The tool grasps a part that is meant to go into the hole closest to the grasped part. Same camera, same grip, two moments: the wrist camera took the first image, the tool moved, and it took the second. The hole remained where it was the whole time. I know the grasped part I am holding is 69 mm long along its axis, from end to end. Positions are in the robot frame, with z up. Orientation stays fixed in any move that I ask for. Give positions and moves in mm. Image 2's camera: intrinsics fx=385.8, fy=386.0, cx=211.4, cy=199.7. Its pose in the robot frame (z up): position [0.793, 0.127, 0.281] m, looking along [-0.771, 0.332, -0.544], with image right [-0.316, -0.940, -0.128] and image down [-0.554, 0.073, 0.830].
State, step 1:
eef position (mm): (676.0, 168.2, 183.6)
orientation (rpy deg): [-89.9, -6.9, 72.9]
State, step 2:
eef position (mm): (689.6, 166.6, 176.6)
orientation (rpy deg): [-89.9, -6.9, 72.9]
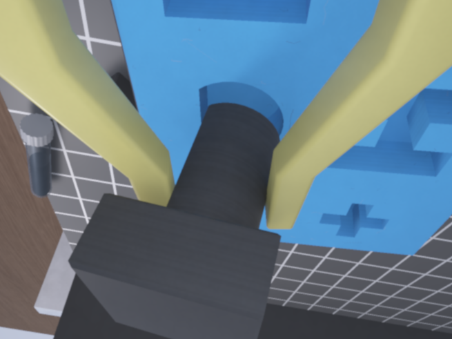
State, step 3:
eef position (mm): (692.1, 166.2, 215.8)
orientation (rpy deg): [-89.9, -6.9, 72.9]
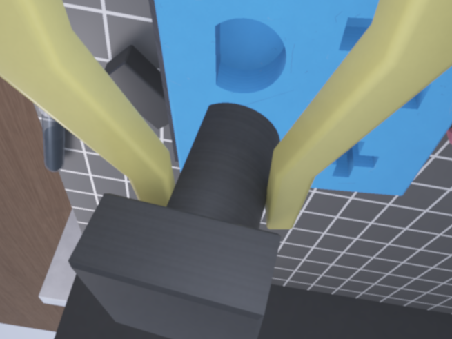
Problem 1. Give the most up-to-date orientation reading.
[-89.9, -6.9, 72.9]

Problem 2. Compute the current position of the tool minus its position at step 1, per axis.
(16.1, -2.0, 32.2)

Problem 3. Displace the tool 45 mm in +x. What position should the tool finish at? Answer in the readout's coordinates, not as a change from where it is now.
(737.1, 166.2, 215.8)
